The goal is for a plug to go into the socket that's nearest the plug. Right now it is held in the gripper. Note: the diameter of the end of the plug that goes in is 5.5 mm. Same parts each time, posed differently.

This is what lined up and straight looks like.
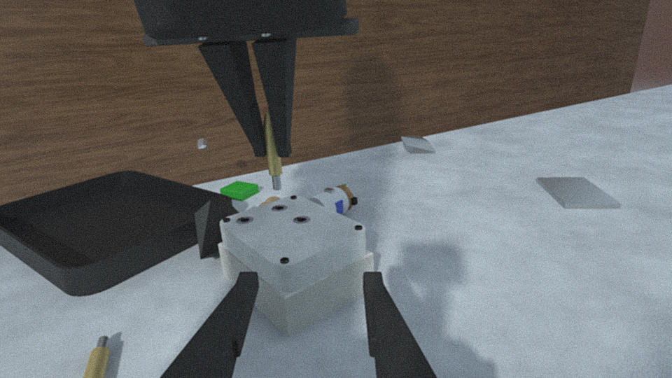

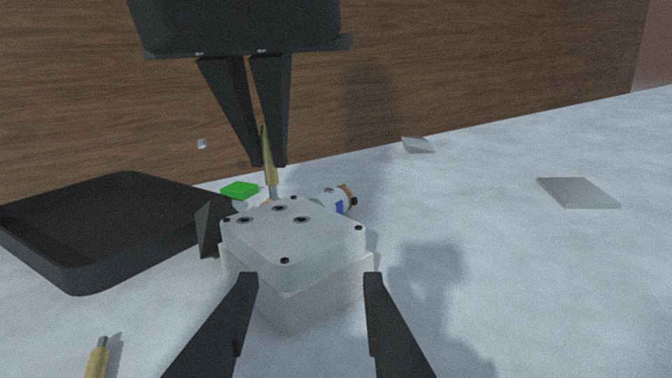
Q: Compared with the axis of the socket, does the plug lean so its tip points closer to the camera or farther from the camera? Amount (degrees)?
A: 0 degrees

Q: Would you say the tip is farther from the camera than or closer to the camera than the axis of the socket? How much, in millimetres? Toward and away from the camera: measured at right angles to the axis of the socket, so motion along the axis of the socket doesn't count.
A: farther, 1.4 mm

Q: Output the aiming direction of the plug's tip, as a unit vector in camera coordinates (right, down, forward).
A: [0.05, 0.93, 0.36]

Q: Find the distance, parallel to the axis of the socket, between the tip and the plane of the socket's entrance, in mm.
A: 6.4 mm

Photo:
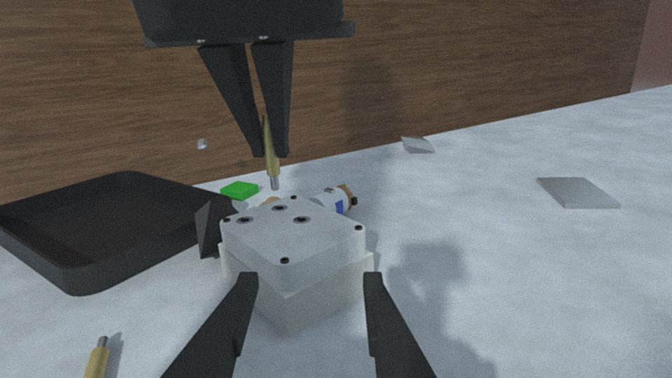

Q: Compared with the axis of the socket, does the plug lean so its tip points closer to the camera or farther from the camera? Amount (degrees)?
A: 0 degrees

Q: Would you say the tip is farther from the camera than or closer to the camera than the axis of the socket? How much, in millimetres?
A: farther, 2.7 mm

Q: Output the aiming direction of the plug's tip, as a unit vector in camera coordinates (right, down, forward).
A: [0.05, 0.93, 0.36]

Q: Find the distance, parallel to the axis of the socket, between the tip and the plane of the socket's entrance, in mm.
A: 12.5 mm

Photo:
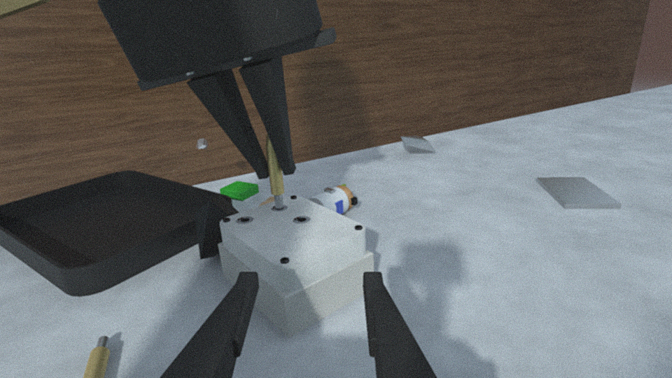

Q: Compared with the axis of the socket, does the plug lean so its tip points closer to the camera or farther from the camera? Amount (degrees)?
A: 0 degrees

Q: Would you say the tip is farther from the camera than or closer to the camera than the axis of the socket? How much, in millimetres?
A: closer, 0.2 mm

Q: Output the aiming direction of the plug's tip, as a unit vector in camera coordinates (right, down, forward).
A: [0.05, 0.93, 0.36]

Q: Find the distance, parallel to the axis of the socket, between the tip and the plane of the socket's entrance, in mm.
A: 0.2 mm

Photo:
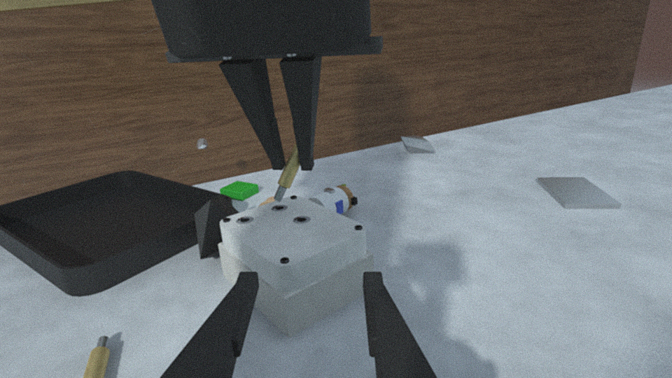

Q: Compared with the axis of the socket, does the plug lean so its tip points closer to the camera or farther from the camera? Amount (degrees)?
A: closer, 6 degrees

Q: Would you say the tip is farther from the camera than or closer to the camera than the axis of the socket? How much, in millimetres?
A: closer, 5.4 mm

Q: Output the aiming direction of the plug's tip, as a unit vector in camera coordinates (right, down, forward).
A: [-0.42, 0.90, 0.15]

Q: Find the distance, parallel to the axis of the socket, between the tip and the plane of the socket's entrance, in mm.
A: 7.8 mm

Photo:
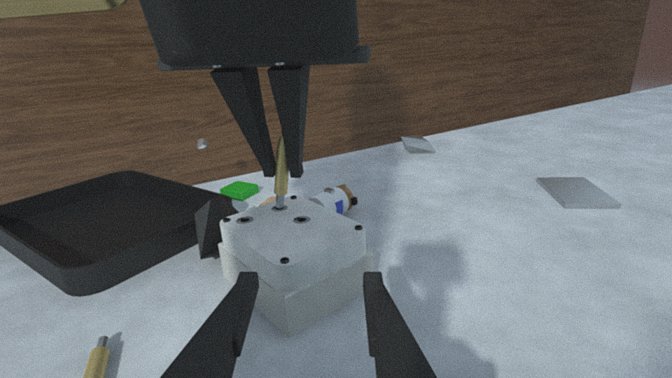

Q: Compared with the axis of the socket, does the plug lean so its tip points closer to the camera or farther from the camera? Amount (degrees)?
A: farther, 5 degrees

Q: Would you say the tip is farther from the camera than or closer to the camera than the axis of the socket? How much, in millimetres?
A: farther, 0.1 mm

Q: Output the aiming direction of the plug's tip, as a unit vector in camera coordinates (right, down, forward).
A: [-0.12, 0.90, 0.41]

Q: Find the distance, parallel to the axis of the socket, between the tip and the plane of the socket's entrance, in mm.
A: 0.5 mm

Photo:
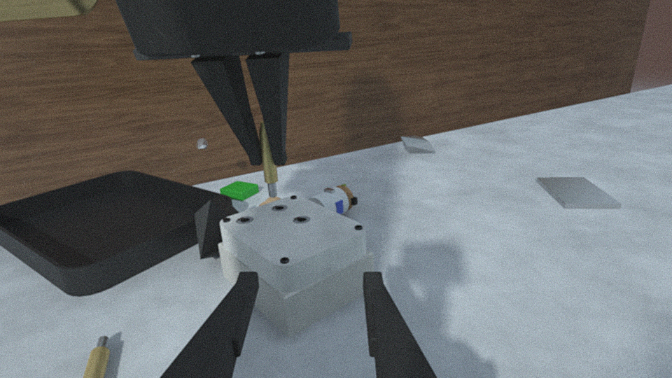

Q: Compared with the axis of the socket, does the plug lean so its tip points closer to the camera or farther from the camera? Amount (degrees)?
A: 0 degrees

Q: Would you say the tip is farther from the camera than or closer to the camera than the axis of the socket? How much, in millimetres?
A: farther, 1.6 mm

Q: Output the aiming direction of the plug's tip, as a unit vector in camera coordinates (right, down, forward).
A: [0.05, 0.93, 0.36]

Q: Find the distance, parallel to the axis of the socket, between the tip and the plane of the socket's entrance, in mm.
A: 8.1 mm
